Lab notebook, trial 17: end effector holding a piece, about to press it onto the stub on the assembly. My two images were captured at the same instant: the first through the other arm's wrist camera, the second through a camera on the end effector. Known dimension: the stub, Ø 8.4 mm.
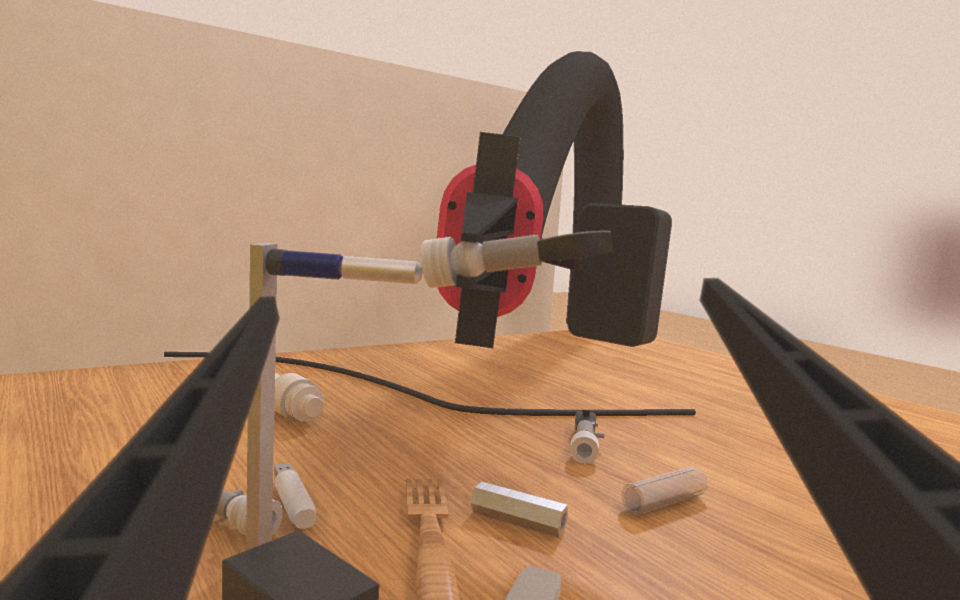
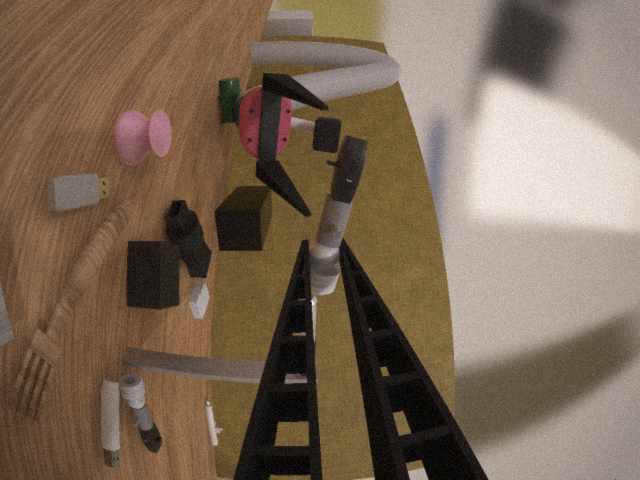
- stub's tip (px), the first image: (421, 273)
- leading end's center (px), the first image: (427, 264)
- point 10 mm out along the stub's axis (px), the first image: (448, 275)
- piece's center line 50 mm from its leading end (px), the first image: (568, 246)
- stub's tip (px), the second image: (307, 297)
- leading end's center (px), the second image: (316, 284)
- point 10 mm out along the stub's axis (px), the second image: (307, 278)
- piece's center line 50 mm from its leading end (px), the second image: (346, 174)
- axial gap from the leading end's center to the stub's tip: 0.003 m
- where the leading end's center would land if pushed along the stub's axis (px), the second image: (315, 289)
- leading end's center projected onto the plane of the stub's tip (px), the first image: (418, 263)
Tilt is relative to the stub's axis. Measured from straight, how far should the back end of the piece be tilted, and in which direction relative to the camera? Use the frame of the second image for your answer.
6°, toward the camera
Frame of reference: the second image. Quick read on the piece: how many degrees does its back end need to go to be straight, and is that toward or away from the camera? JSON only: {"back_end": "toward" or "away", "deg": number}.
{"back_end": "toward", "deg": 6}
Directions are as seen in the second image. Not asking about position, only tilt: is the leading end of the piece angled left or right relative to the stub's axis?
left
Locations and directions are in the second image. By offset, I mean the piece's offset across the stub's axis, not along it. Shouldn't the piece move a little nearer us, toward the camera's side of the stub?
Yes
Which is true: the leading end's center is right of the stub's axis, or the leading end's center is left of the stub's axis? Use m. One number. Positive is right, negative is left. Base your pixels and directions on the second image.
0.004
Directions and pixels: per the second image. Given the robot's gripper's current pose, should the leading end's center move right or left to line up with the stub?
left
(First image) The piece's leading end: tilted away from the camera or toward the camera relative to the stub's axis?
away
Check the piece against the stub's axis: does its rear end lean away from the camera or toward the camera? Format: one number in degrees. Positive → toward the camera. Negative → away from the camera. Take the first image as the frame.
6
